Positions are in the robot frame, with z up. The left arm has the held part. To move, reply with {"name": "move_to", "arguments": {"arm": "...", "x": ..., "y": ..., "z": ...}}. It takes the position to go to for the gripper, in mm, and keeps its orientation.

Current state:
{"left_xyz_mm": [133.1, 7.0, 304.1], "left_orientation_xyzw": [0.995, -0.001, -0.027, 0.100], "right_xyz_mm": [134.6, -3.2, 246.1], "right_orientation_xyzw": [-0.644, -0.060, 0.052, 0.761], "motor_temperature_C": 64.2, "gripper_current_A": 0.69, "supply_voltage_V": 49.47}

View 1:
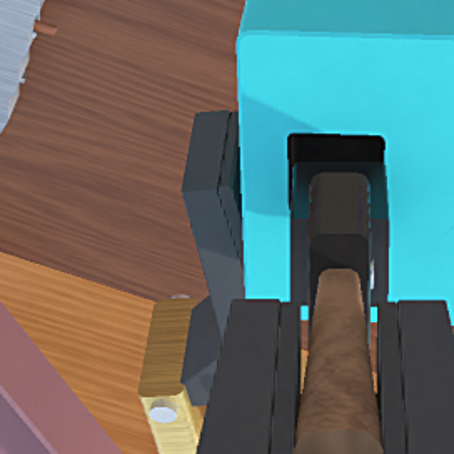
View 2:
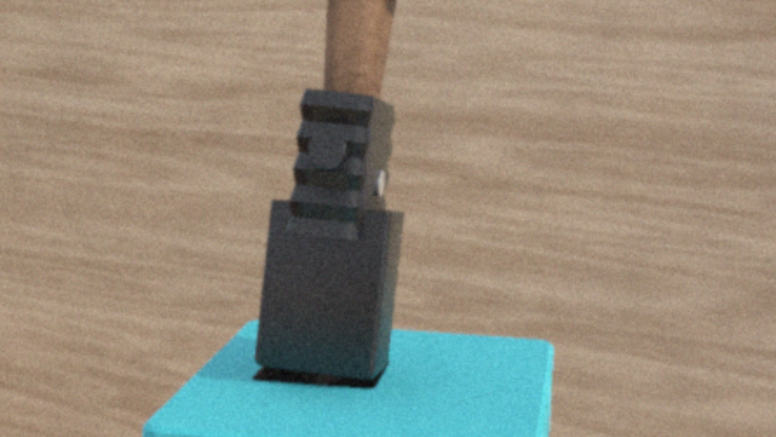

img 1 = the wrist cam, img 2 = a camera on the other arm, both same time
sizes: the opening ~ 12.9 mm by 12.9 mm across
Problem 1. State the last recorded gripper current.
0.69 A
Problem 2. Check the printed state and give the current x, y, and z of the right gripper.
[134.6, -3.2, 246.1]
